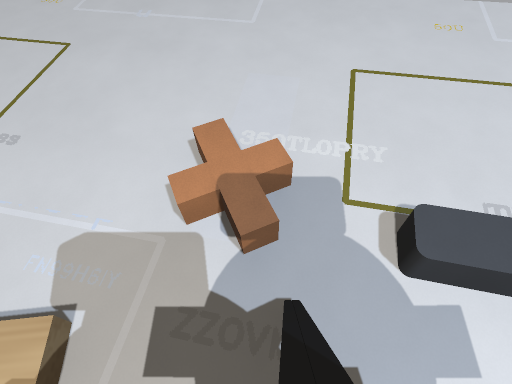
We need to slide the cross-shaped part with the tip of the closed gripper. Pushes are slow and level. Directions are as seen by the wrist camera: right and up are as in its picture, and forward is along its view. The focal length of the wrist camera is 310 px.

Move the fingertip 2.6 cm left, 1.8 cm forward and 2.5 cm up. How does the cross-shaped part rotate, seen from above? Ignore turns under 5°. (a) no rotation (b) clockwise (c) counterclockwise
b

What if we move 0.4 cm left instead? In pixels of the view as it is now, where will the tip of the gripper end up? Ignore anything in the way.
(283, 304)
